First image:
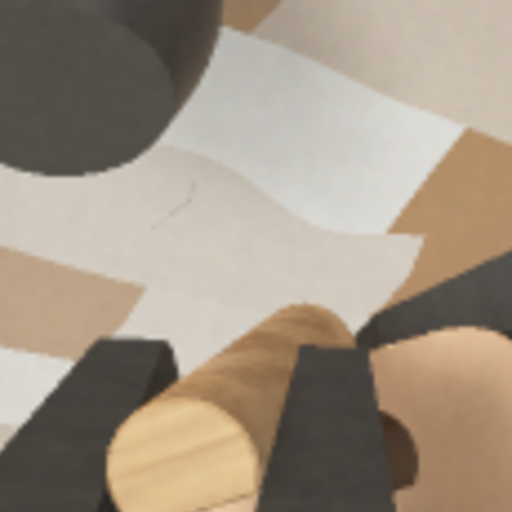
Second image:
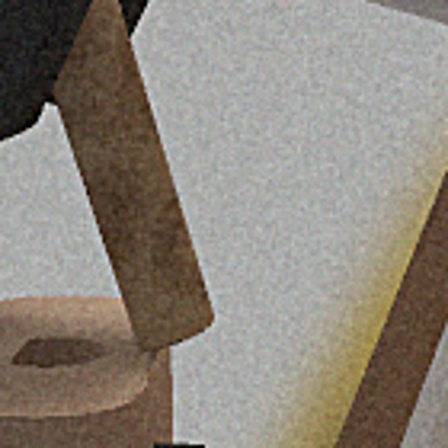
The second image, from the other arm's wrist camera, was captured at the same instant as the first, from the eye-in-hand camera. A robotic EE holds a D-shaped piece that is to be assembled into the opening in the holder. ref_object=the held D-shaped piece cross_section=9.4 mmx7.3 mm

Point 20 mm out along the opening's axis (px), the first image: [299, 453]
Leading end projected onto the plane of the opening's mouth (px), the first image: [309, 355]
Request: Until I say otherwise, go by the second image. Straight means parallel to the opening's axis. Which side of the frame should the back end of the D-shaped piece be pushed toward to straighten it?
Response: Right
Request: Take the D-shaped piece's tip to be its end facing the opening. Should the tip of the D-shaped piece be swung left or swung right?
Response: It should be swung left.
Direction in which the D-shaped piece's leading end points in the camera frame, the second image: [0.27, 0.88, 0.38]
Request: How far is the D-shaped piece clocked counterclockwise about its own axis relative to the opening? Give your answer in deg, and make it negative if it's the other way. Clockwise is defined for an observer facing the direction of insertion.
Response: +4
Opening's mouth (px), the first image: [362, 464]
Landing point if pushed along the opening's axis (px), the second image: [169, 347]
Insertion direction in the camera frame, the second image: [-0.02, 0.93, 0.37]
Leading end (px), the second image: [169, 333]
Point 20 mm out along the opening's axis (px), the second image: [40, 131]
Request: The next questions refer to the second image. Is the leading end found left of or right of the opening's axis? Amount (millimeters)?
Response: Right, 11.1 mm
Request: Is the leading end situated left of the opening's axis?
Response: No
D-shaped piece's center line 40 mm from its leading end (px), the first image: [203, 453]
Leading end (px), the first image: [305, 353]
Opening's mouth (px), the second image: [51, 351]
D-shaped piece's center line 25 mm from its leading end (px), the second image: [82, 66]
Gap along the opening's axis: 1.5 mm
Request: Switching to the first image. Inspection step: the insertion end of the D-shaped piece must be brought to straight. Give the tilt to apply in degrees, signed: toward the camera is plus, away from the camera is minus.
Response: 11°
